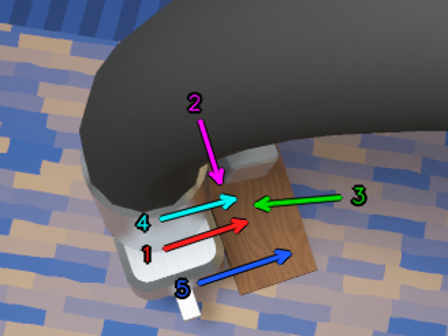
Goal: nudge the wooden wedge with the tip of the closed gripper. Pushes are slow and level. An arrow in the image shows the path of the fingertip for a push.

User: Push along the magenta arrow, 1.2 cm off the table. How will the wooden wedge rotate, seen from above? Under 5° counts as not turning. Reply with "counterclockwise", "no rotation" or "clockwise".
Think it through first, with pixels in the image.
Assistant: The push goes from (200, 121) to (219, 182).
In the image, it goes mostly down.
The center of mass is at (252, 204).
The push's line passes left of the center of mass.
Pushing down, left of the center of mass, turns it counterclockwise.
Answer: counterclockwise
